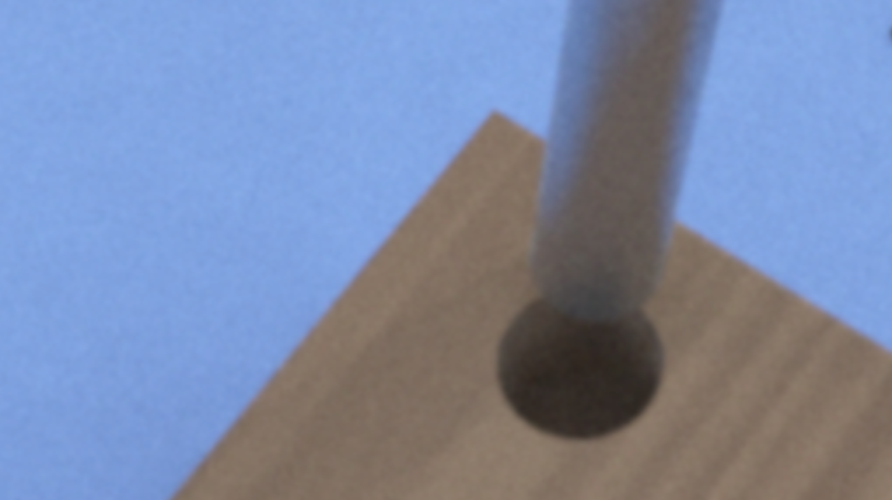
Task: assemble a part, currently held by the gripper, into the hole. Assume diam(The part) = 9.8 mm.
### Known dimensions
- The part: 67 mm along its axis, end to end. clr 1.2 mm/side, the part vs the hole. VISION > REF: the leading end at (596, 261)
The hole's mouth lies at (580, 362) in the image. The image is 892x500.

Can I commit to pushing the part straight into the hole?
Not yet. Tilt the part's tail end 7° to the left and 3° nearer to the camera, pivoting on its leading end. Move the part 1.6 mm to the left and 6.6 mm nearer to the camera. Then push it straight in.
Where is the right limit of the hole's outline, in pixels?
(663, 356)
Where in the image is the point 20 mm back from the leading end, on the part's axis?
(624, 111)
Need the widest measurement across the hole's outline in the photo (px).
168
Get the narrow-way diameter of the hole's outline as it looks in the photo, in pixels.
153
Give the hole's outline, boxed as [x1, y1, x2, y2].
[496, 287, 664, 440]
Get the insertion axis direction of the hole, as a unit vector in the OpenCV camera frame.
[0.00, 0.52, 0.86]
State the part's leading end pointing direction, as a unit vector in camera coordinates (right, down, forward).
[-0.12, 0.57, 0.81]
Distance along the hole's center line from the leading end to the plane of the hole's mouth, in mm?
3.0 mm
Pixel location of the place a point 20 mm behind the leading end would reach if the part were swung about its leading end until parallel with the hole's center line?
(588, 126)
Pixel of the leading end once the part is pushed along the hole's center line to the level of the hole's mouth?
(597, 279)
